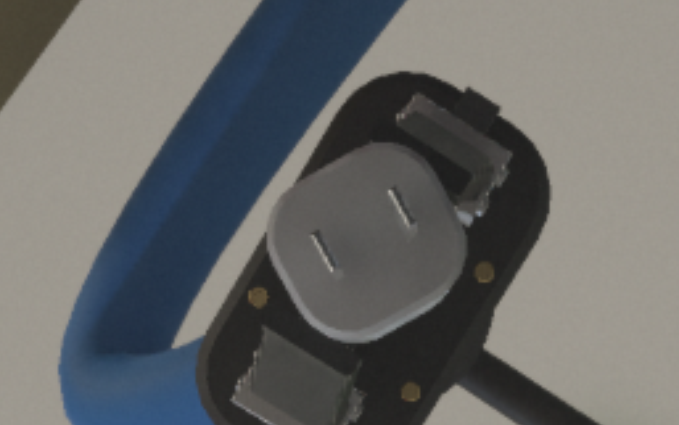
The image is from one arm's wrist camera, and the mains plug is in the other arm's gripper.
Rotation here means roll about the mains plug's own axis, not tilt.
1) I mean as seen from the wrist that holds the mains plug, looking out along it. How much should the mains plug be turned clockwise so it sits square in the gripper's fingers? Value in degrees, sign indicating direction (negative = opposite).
29
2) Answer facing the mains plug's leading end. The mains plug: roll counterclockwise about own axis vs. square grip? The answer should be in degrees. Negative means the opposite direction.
-29
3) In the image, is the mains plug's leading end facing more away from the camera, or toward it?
toward
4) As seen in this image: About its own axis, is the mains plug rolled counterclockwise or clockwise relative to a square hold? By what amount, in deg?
clockwise, 29 degrees
